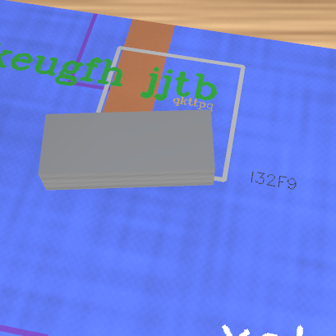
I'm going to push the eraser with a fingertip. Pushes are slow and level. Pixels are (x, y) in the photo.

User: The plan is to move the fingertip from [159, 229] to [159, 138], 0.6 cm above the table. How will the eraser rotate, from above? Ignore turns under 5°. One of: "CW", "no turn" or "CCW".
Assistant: CCW
